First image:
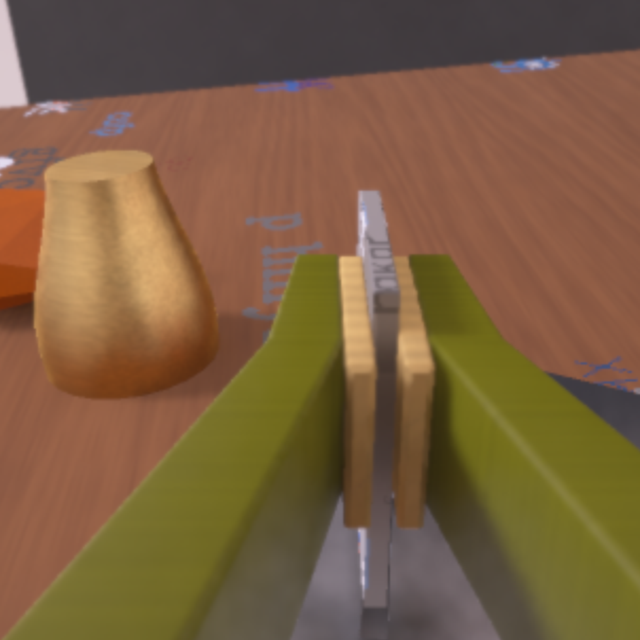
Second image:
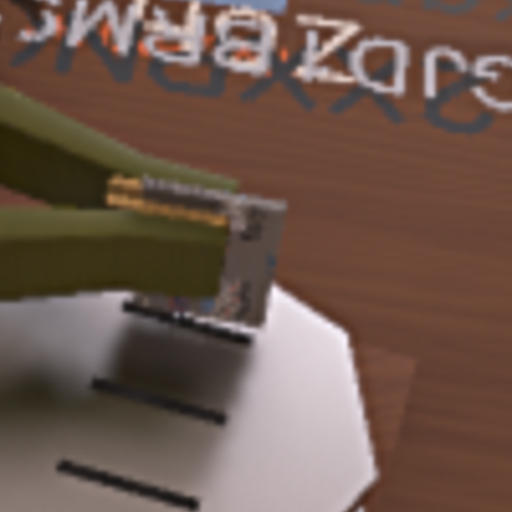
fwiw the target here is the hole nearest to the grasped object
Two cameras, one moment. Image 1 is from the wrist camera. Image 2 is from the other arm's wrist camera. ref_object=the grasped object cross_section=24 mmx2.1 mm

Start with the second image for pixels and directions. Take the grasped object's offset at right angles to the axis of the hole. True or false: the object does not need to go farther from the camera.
True

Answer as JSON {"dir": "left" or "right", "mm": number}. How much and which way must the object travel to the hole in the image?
{"dir": "left", "mm": 2}

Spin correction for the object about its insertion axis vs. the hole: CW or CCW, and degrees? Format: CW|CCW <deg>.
CW 6

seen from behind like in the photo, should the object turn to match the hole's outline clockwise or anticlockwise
clockwise

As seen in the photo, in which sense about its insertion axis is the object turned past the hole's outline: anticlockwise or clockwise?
anticlockwise
